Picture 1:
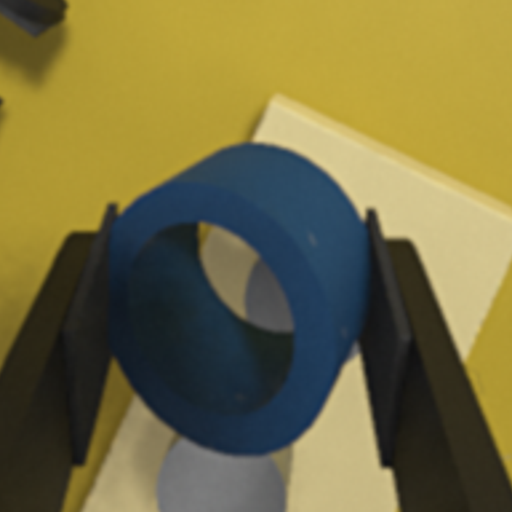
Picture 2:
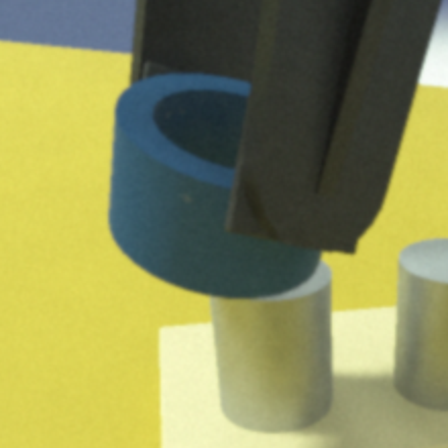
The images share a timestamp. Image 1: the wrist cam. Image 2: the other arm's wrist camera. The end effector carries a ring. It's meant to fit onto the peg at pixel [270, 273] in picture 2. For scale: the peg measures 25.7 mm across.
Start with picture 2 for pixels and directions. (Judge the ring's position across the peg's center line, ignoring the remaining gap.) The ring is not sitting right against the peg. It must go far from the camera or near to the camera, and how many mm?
Far from the camera, by 12.9 mm.
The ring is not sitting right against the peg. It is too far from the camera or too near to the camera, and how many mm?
Too near to the camera, by 12.9 mm.
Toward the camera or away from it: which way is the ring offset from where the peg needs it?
Toward
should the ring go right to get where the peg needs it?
yes
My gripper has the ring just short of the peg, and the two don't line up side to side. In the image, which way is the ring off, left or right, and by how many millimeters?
Left, 9.4 mm
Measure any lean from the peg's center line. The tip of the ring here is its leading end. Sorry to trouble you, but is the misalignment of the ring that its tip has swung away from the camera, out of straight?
Yes
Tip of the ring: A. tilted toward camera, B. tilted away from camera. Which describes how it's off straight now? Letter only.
B
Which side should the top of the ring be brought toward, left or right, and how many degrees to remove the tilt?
Left, 13°
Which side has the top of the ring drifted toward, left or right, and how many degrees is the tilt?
Right, 13°
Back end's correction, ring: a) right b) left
b
